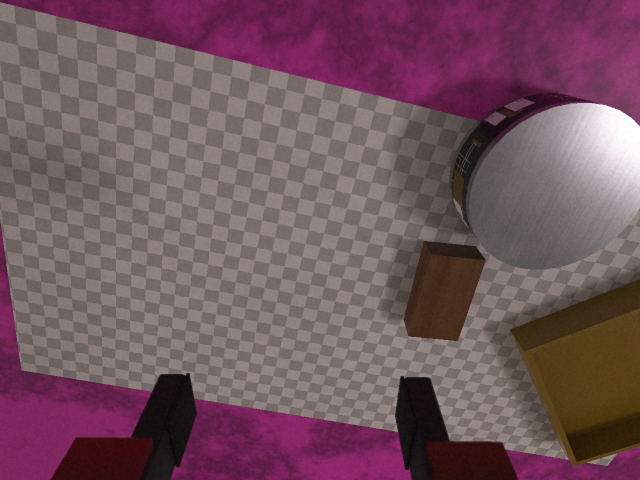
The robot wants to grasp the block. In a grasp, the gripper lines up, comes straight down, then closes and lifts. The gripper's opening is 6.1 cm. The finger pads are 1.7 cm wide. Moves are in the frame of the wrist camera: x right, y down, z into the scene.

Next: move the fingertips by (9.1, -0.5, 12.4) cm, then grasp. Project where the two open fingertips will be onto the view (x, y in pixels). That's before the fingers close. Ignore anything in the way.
(407, 308) and (508, 309)

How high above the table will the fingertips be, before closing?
2.0 cm

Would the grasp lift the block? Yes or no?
No

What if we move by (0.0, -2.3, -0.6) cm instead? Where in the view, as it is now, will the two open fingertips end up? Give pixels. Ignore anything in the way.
(187, 321) and (401, 324)

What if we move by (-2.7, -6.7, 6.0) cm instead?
(175, 193) and (312, 195)

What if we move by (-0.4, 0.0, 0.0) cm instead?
(181, 393) and (385, 396)
